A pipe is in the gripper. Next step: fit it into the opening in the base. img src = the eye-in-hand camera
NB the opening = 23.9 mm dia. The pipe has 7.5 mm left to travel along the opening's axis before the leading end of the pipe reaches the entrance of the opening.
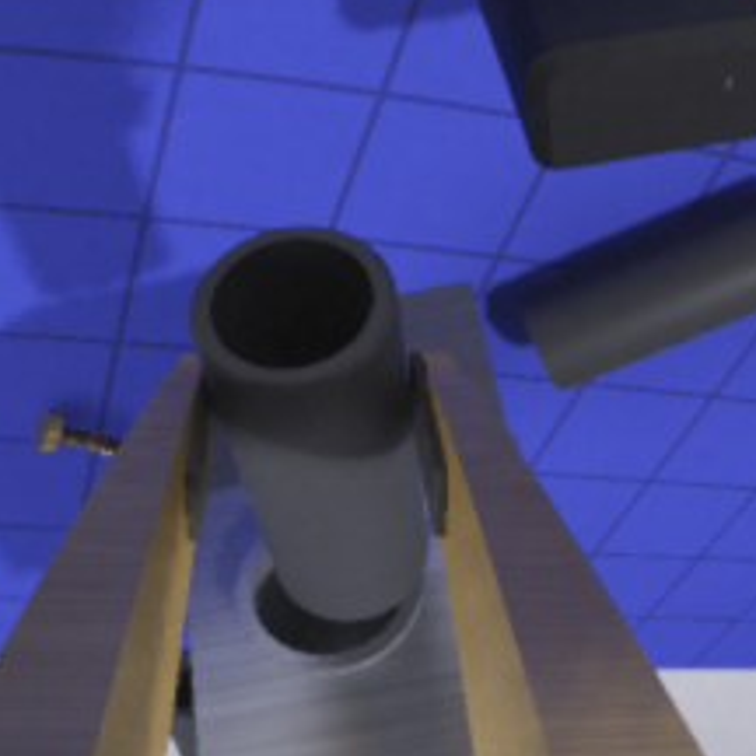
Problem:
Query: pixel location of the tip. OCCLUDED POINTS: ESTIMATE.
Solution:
[350, 549]
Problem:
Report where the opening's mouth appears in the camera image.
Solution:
[327, 585]
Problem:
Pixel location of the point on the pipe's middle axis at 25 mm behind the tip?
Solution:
[330, 463]
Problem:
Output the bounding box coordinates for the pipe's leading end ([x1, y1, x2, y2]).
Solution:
[274, 481, 428, 620]
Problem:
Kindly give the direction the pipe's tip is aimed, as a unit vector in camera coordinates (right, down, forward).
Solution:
[0.14, 0.49, 0.86]
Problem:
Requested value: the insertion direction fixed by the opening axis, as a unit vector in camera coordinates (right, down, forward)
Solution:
[0.18, 0.54, 0.83]
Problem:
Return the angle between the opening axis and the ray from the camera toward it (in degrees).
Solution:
30
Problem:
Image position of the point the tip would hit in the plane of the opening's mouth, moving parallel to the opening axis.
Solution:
[358, 573]
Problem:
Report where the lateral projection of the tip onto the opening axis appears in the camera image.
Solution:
[319, 561]
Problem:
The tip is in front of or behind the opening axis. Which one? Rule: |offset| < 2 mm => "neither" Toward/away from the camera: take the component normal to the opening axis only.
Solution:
neither
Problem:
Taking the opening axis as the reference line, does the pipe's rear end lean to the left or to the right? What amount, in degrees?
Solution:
1 deg right
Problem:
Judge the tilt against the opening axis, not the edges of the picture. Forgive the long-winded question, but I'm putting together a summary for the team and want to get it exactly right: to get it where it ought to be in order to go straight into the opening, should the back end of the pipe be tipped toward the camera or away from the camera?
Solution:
Away
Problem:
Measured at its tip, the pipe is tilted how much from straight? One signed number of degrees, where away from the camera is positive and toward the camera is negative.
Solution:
+4°
